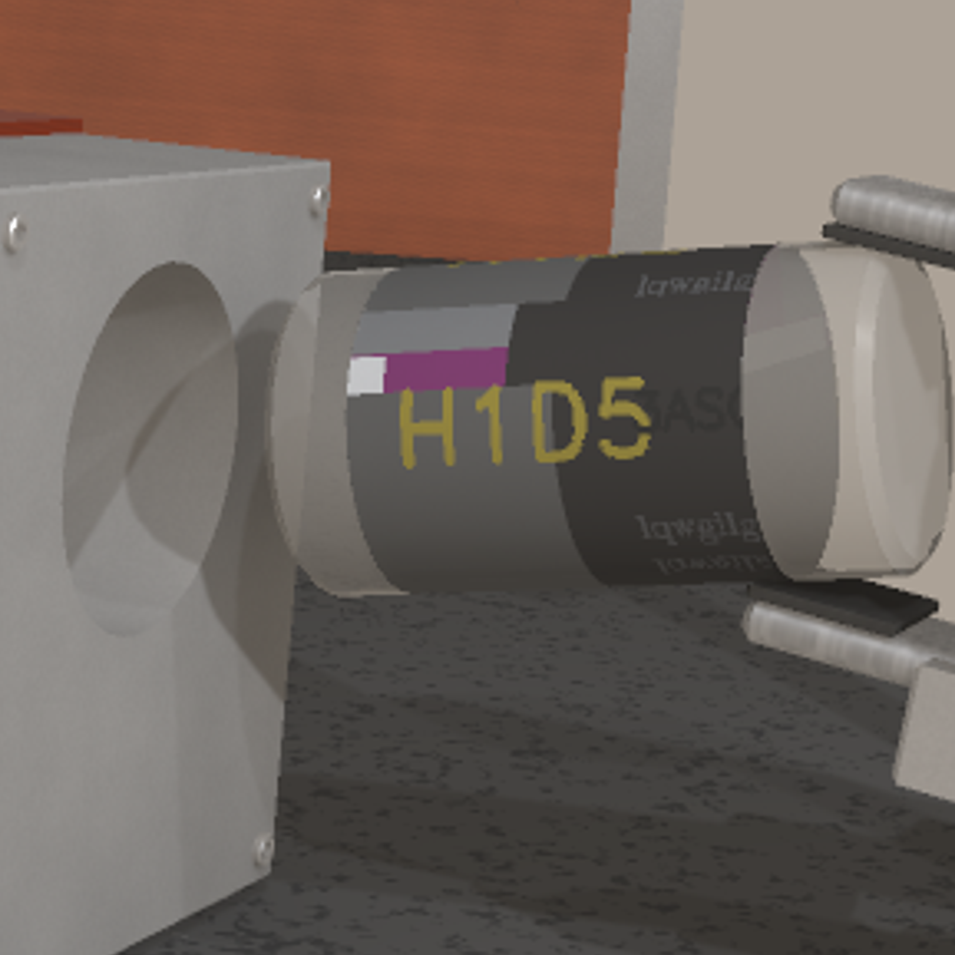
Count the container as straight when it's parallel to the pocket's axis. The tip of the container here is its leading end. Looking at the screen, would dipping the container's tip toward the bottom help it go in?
No
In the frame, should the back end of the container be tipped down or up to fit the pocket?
down
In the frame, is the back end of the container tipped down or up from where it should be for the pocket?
up
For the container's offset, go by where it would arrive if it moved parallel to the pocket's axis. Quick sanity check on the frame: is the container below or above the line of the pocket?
Above
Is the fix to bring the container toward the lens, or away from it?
Toward the lens, 27.4 mm.
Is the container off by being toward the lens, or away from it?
Away from the lens, 27.4 mm.
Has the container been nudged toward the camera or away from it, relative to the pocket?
Away from it
